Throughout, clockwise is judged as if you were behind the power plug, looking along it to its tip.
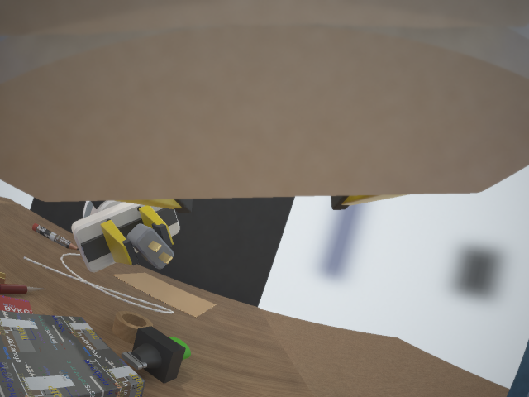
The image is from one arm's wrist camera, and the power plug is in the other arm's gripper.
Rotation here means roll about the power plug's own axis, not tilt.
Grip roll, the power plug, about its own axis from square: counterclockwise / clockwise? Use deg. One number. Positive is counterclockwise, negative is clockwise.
-21
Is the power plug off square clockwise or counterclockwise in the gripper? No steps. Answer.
clockwise
